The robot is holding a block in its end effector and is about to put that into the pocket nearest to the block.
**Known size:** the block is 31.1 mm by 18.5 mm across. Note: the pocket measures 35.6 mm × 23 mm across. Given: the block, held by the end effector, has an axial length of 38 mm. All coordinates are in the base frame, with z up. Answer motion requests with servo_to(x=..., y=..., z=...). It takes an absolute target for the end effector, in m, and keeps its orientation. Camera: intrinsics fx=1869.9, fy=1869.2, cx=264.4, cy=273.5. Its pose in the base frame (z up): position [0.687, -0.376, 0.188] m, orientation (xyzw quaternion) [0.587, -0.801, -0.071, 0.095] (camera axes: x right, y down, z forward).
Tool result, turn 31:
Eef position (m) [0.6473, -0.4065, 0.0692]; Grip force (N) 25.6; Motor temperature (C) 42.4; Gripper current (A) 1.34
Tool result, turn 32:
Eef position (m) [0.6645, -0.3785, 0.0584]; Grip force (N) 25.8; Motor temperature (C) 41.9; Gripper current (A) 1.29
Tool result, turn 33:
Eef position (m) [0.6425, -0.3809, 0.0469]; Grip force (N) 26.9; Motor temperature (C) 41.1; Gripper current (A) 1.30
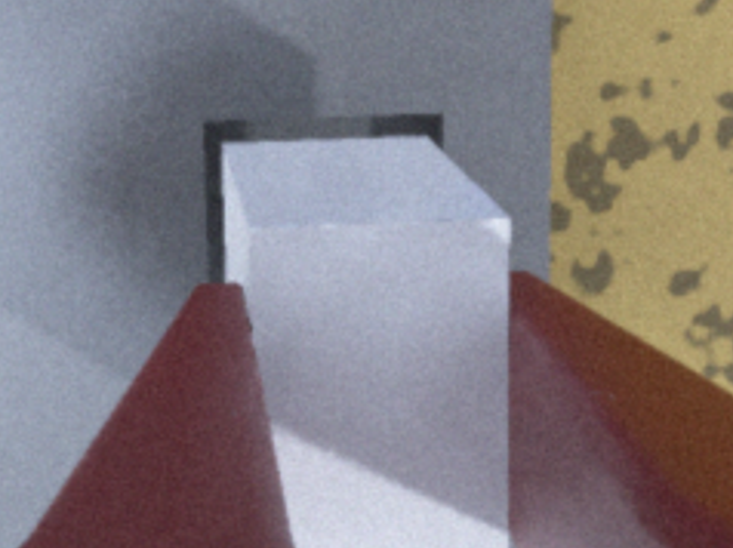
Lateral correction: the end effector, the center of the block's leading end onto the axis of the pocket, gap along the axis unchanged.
servo_to(x=0.6406, y=-0.3813, z=0.0469)
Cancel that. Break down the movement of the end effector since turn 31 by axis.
[-0.0048, 0.0256, -0.0223]
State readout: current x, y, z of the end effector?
[0.6425, -0.3809, 0.0469]
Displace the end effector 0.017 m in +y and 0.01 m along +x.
servo_to(x=0.6525, y=-0.3639, z=0.0469)
